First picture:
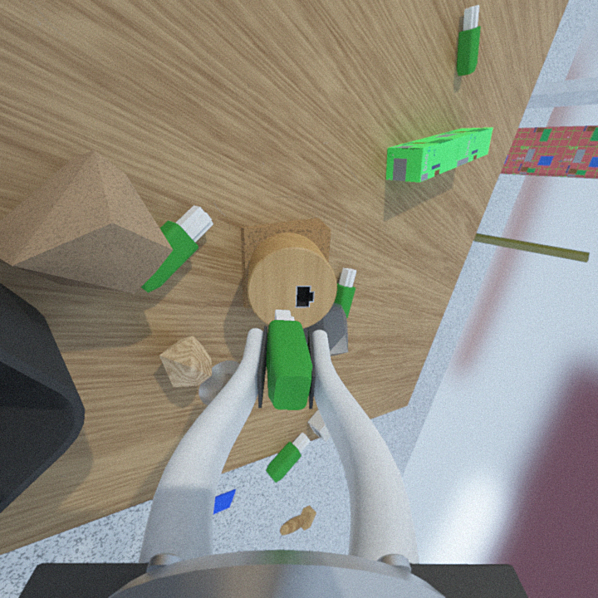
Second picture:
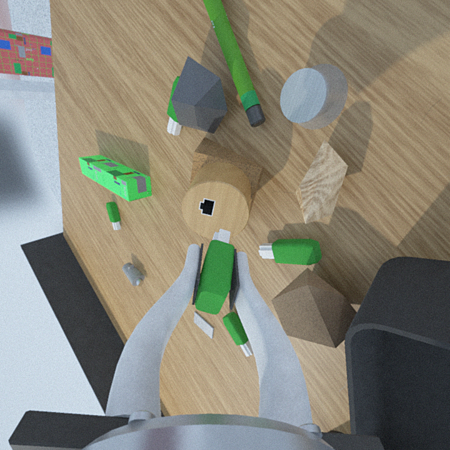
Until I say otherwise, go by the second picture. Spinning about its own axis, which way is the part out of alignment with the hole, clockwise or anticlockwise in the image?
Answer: It's out clockwise.
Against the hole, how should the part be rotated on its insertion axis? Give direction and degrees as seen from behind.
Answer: Anticlockwise 5°
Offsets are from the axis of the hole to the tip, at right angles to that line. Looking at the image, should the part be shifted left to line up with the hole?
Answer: Yes
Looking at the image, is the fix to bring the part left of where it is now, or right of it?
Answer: The fix is to bring it left.
